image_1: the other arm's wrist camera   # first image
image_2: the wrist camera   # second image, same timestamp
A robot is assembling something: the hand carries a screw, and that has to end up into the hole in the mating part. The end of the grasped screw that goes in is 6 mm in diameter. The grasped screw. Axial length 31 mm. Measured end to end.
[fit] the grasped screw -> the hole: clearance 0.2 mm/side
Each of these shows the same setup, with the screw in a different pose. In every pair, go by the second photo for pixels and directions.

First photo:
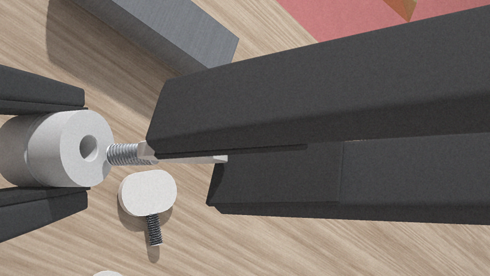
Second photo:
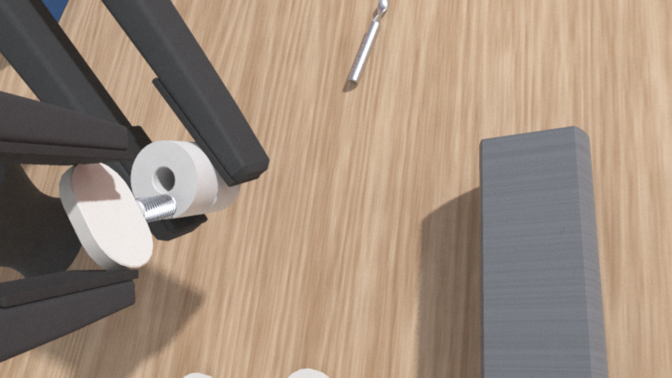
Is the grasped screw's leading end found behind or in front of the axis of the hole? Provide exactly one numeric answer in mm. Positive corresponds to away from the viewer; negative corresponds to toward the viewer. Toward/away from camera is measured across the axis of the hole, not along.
-2
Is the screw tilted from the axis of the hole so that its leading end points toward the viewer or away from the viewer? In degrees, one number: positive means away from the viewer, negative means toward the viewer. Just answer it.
1
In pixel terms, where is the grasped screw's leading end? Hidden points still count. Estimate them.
[167, 206]
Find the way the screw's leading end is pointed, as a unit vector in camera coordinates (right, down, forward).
[0.32, -0.07, 0.94]
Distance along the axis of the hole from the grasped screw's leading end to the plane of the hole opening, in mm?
2 mm

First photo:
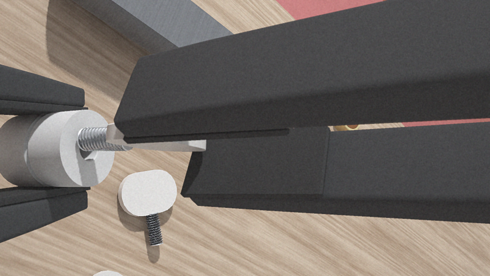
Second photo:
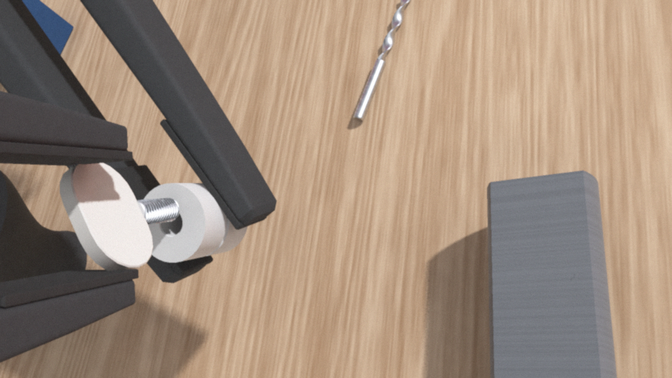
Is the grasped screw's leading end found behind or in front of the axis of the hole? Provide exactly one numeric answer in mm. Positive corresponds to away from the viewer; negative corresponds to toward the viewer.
-1
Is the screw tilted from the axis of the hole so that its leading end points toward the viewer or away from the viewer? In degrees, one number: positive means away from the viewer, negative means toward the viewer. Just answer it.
-2
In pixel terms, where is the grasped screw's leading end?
[169, 209]
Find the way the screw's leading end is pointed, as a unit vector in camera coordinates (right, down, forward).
[0.36, -0.03, 0.93]
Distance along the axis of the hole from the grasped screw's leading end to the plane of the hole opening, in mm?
1 mm

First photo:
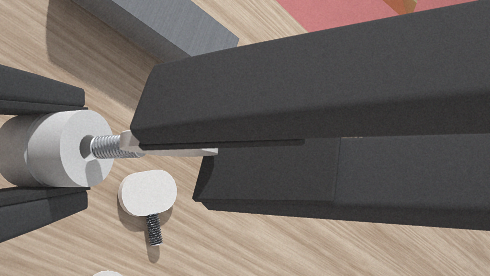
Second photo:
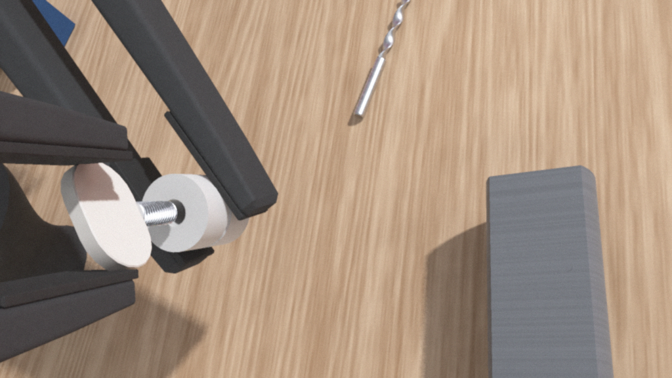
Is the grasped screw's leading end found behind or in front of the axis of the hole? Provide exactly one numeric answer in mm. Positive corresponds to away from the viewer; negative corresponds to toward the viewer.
0
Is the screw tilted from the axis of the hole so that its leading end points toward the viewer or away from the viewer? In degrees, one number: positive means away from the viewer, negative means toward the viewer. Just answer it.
0
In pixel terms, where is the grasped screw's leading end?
[167, 212]
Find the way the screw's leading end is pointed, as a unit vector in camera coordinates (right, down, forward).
[0.33, 0.01, 0.94]
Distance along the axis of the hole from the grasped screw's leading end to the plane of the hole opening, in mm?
3 mm

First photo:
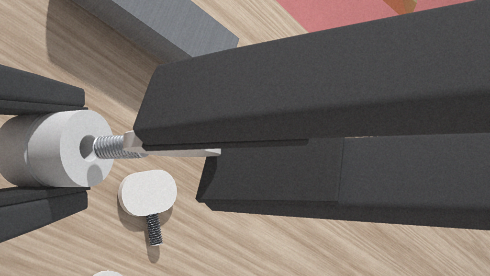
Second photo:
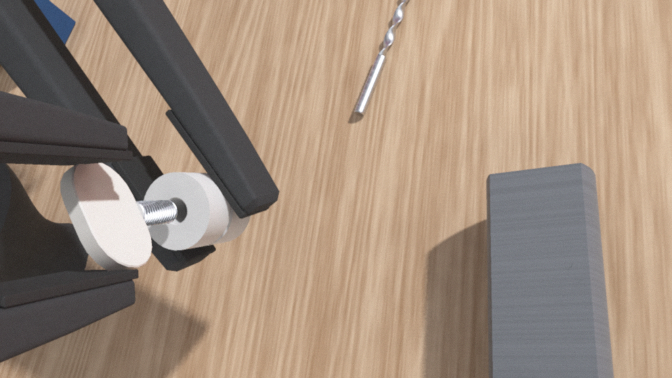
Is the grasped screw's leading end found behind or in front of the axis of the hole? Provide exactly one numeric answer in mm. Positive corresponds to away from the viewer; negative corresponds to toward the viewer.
0
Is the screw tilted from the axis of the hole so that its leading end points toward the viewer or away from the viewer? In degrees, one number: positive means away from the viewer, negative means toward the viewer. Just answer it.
0
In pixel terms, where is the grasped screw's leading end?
[167, 211]
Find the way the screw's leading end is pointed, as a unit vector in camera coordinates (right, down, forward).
[0.33, -0.01, 0.94]
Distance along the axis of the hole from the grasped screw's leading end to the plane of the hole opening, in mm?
4 mm
